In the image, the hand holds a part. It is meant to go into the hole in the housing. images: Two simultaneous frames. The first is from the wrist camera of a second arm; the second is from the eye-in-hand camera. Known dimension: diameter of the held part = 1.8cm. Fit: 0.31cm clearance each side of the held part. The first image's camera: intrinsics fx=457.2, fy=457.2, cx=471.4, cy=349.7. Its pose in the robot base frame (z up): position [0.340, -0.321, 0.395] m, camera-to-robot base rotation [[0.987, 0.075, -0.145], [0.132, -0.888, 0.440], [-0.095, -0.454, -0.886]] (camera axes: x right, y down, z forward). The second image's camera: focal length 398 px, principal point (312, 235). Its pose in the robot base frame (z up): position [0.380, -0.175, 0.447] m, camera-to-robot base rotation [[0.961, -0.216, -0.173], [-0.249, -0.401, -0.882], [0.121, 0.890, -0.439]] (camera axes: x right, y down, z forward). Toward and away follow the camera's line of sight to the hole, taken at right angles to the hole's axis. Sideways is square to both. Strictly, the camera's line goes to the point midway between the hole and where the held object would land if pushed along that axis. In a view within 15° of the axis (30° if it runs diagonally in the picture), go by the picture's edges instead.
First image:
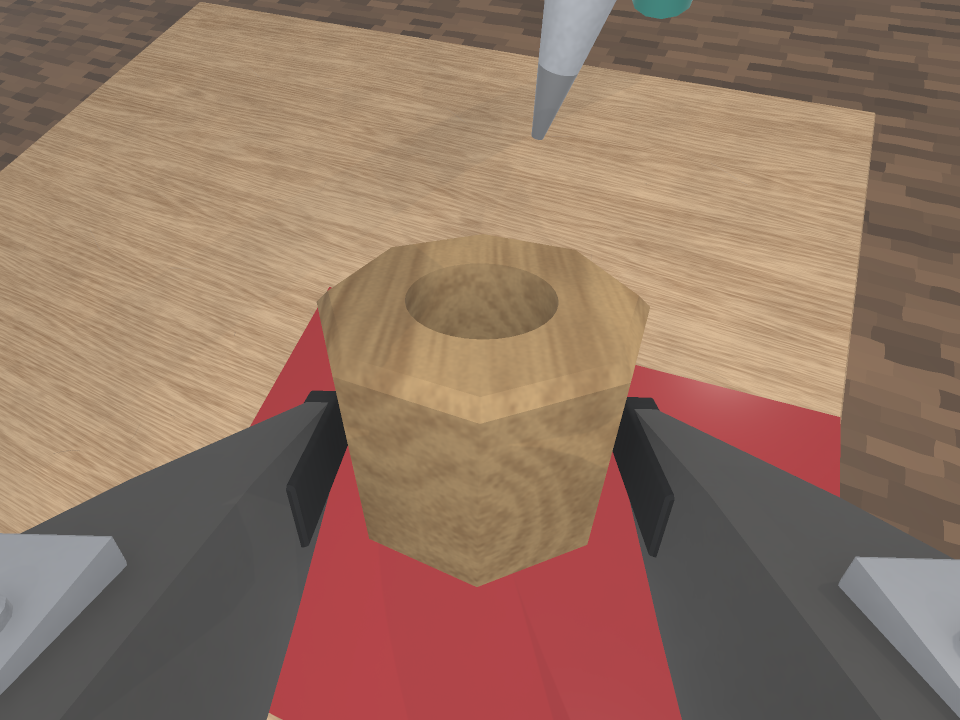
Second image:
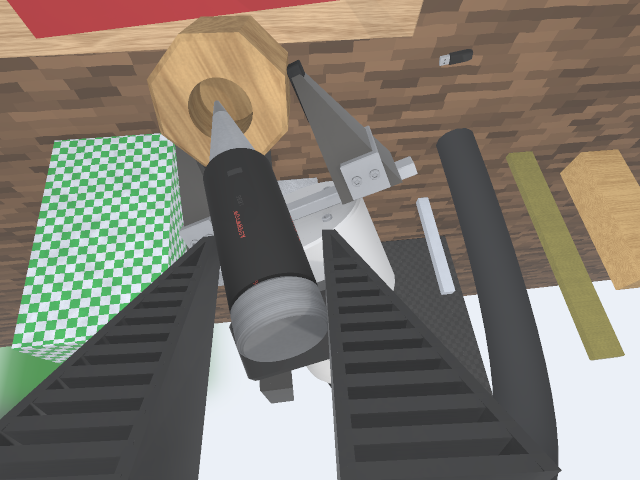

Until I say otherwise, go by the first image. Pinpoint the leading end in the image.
(537, 136)
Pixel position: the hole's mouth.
(481, 296)
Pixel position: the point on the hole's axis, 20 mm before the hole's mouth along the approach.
(483, 164)
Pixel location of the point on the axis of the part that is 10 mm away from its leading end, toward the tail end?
(560, 61)
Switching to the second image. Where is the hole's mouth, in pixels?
(220, 110)
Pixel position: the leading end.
(216, 103)
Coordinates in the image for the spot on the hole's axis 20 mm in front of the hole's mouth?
(210, 131)
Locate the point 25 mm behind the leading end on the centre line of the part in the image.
(230, 148)
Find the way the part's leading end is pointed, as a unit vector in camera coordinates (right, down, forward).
[-0.30, -0.72, 0.63]
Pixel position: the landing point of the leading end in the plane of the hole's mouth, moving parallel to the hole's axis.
(227, 82)
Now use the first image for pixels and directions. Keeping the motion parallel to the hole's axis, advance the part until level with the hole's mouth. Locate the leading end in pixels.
(526, 275)
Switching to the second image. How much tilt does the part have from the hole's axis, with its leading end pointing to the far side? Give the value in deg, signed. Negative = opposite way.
-1
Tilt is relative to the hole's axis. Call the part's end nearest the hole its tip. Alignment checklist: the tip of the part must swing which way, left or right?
right
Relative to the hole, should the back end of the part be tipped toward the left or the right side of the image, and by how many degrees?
Toward the left side, 20 degrees
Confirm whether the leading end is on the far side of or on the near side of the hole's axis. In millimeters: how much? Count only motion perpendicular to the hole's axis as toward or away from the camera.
11 mm to the near side
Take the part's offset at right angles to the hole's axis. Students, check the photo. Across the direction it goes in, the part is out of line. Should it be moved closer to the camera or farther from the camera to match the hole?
Farther
